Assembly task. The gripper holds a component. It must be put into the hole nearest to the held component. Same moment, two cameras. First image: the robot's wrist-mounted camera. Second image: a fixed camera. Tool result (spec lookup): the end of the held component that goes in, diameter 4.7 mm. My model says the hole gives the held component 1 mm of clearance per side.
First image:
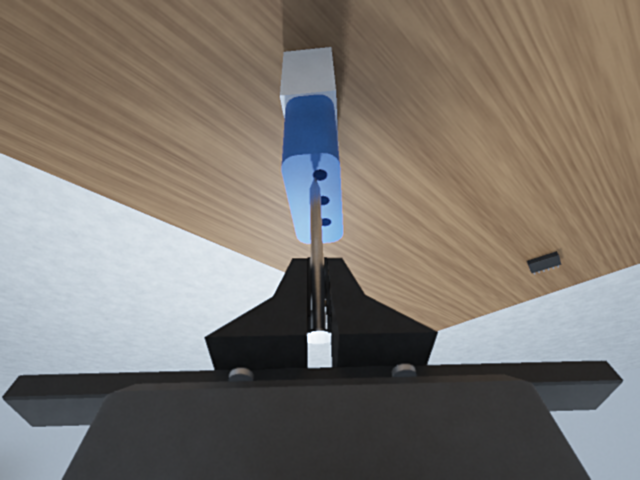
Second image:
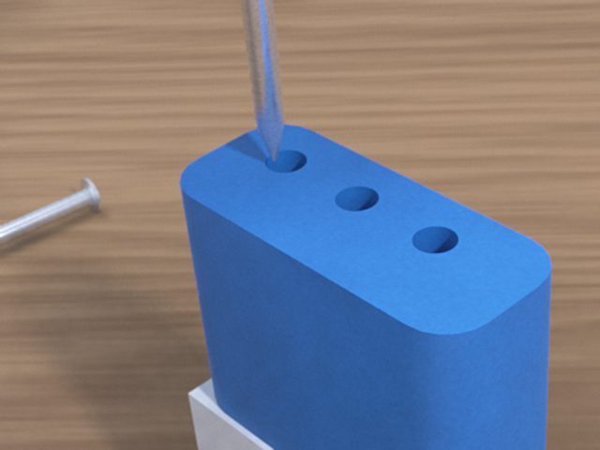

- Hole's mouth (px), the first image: x=320, y=175
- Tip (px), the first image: x=314, y=178
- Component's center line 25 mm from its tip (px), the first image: x=315, y=221
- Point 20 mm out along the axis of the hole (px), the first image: x=321, y=208
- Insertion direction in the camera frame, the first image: [-0.03, -0.81, 0.58]
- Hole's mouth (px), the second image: x=286, y=161
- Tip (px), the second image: x=274, y=159
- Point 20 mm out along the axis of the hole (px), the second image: x=274, y=49
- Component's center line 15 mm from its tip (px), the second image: x=264, y=75
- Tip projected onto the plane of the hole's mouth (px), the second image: x=275, y=167
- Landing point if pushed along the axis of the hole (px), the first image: x=314, y=175

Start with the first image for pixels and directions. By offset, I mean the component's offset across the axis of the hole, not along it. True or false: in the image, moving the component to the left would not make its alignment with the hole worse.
False

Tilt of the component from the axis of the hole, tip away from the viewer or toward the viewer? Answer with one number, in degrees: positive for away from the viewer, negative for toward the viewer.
0

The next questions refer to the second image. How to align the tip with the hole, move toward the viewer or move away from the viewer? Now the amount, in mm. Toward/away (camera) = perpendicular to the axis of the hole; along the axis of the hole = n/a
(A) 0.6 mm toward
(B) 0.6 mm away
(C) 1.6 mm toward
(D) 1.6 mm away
D

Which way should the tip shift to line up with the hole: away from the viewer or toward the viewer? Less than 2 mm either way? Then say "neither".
neither
